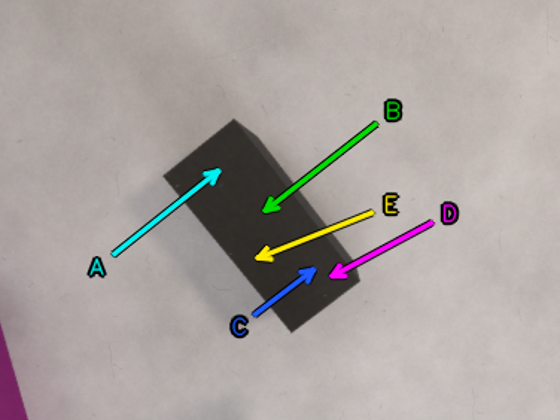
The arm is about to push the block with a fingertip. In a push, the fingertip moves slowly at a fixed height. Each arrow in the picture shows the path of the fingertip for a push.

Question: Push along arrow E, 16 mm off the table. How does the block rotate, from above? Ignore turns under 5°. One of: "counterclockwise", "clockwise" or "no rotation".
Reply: clockwise
